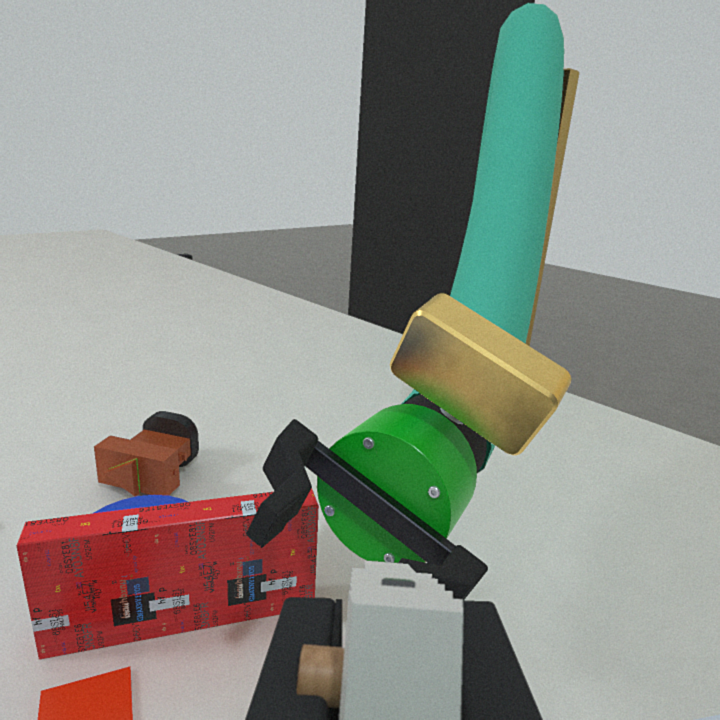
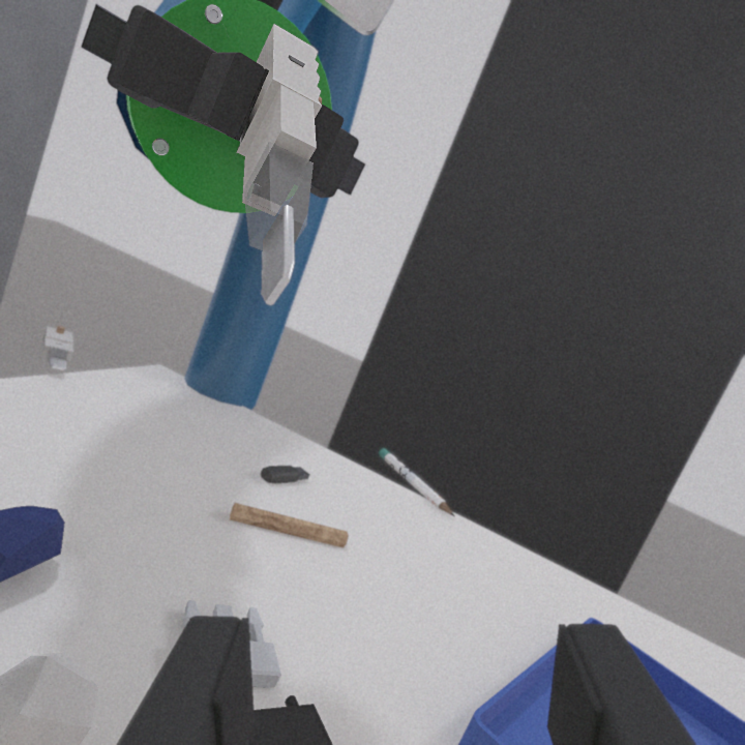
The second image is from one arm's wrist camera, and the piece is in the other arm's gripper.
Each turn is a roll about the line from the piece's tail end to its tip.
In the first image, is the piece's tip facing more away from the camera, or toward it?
away

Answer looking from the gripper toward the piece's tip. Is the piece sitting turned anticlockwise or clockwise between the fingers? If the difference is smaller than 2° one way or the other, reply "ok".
clockwise
